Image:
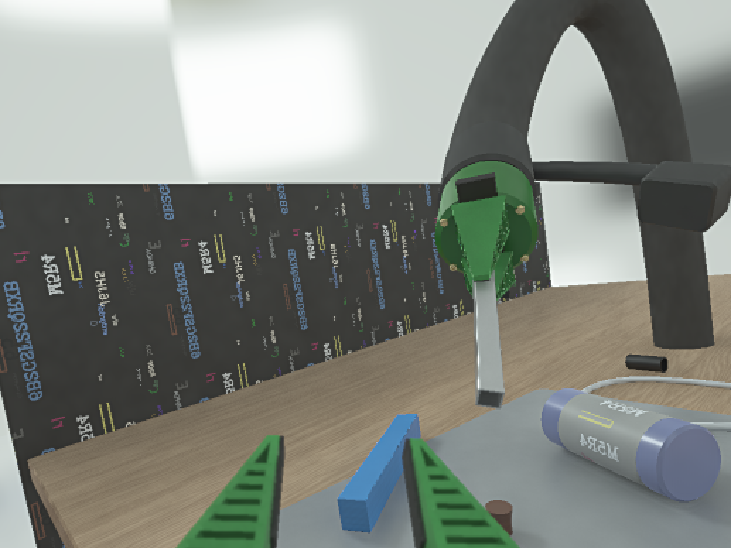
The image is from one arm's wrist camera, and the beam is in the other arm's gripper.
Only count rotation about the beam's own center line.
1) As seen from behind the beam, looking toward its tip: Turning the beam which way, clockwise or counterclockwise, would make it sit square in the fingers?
Clockwise
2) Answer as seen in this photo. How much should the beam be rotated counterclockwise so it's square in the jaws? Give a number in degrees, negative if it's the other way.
15.5
